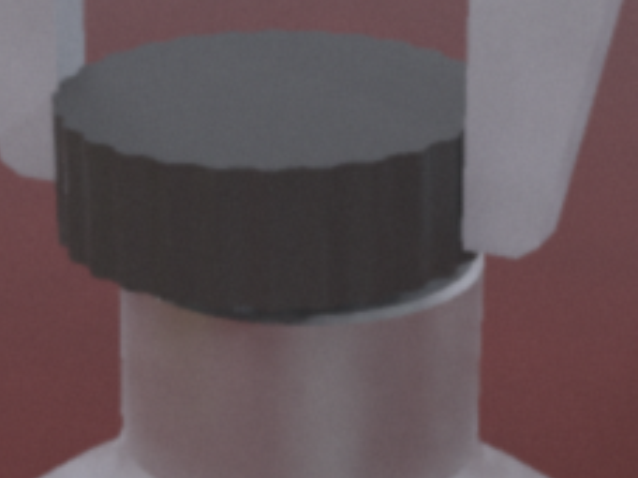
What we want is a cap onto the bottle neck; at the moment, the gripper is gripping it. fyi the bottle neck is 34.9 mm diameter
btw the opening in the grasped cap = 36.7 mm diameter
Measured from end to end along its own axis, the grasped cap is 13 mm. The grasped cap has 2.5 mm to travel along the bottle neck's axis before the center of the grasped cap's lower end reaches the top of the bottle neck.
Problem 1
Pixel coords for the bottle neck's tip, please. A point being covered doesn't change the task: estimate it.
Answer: (300, 246)
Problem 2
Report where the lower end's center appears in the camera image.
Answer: (273, 223)
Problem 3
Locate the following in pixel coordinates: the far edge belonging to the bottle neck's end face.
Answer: (299, 186)
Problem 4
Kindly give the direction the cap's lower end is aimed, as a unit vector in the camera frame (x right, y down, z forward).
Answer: [0.03, 0.93, 0.36]
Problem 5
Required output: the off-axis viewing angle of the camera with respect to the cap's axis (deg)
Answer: 68°
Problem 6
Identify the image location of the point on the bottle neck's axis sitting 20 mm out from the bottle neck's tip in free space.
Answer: (301, 45)
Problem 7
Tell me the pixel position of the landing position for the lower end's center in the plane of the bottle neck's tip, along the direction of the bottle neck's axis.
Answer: (273, 248)
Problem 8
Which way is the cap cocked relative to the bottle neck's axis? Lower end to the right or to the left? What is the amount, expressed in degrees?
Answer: Right, 1°
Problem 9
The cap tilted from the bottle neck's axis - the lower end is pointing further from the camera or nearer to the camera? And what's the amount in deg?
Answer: Further, 1°
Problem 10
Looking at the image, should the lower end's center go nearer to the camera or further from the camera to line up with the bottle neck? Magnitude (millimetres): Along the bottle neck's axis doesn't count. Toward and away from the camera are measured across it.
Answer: Further, 0.5 mm
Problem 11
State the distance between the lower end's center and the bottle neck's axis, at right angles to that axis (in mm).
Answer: 2.7 mm
